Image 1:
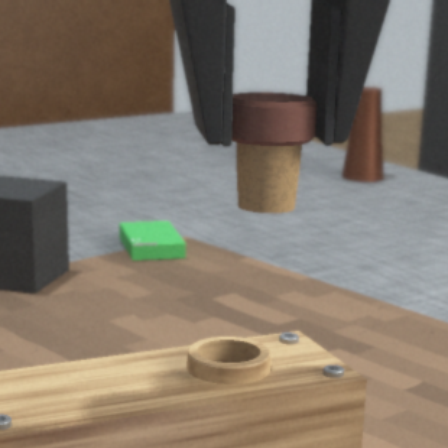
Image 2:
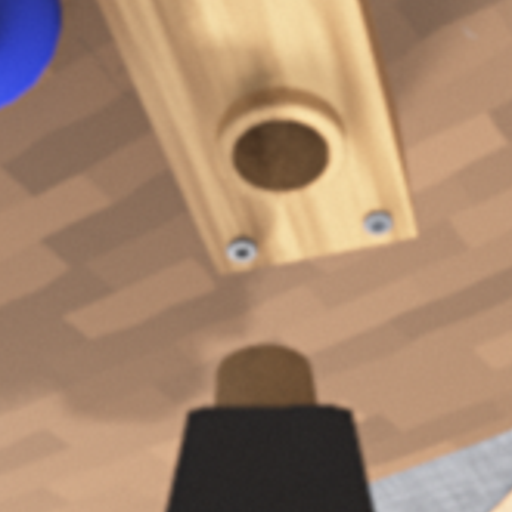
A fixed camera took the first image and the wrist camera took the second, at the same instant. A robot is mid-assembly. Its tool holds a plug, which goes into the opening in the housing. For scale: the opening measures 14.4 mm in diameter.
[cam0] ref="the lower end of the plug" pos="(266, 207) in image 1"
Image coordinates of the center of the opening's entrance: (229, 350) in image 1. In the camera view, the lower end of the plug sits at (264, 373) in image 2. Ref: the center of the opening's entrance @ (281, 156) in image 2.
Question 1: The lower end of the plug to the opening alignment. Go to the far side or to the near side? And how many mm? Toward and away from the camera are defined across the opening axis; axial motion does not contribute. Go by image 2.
Near side, 6.6 mm
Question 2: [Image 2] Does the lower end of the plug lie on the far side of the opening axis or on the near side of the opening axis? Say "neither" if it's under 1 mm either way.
Far side
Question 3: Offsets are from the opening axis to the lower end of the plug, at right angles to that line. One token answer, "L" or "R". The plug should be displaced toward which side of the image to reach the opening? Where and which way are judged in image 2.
R
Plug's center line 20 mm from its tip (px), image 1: (270, 112)
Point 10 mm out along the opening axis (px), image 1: (230, 309)
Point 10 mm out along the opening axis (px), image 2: (283, 204)
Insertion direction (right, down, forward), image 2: [0.00, -0.68, 0.74]
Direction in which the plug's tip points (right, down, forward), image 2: [-0.04, -0.68, 0.73]
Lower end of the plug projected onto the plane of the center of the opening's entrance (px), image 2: (261, 190)
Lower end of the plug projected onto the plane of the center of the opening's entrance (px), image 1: (260, 354)
